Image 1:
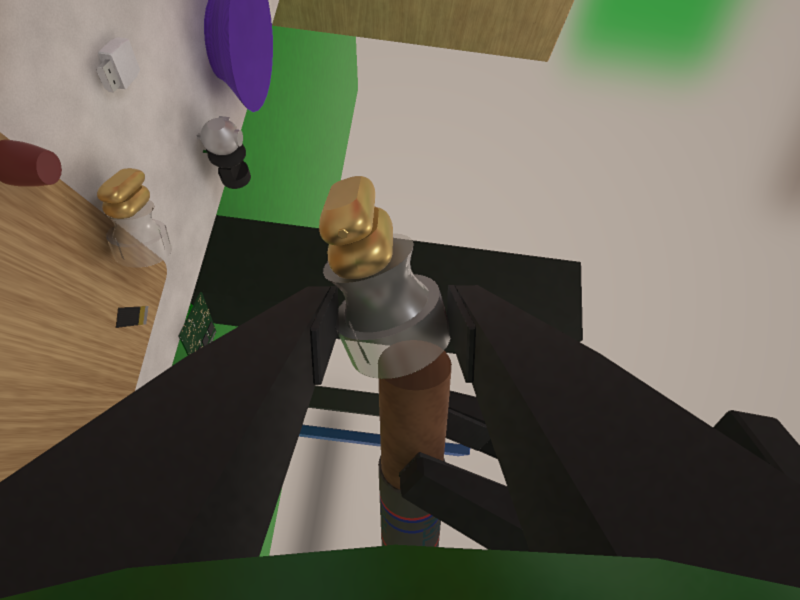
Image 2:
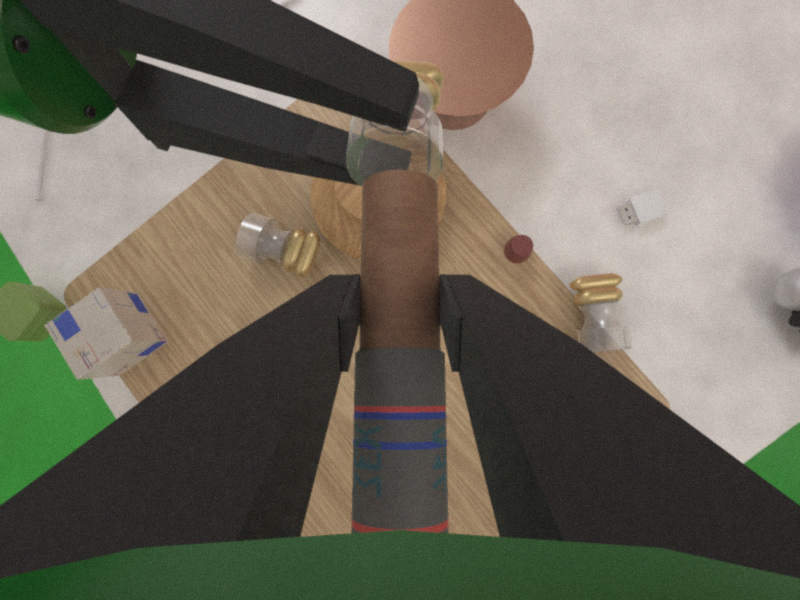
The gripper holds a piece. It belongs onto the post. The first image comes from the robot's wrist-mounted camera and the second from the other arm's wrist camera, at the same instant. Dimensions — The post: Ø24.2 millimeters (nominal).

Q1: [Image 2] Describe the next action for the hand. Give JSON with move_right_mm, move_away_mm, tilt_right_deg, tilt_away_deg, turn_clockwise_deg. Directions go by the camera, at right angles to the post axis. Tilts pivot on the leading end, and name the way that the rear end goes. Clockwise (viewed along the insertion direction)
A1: {"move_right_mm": 1.8, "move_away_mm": -4.7, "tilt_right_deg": -2, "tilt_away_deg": -17, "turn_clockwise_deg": 0}
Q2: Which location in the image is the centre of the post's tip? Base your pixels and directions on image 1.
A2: (414, 363)
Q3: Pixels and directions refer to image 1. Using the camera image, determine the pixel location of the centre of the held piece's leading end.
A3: (400, 342)
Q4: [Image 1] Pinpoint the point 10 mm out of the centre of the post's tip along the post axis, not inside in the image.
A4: (415, 339)
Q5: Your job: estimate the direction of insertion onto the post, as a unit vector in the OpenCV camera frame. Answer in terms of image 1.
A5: [0.00, 0.83, 0.56]
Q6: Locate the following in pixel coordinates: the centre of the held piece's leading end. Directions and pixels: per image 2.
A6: (394, 165)
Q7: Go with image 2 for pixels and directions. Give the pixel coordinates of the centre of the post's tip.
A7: (399, 188)
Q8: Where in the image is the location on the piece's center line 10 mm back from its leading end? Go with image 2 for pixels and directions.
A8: (395, 144)
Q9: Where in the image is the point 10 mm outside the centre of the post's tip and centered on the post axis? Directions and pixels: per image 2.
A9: (399, 159)
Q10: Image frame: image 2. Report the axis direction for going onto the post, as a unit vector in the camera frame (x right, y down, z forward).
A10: [0.00, 0.98, -0.21]
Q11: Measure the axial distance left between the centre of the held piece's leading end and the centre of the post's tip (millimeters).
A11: 10.5 mm
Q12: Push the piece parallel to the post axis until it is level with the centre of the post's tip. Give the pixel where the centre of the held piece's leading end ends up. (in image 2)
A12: (394, 194)
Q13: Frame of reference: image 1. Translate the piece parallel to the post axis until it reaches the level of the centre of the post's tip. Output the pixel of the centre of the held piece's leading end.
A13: (400, 367)
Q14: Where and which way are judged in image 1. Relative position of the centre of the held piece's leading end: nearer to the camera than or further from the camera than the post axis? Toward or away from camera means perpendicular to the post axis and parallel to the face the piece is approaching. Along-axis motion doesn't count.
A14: nearer
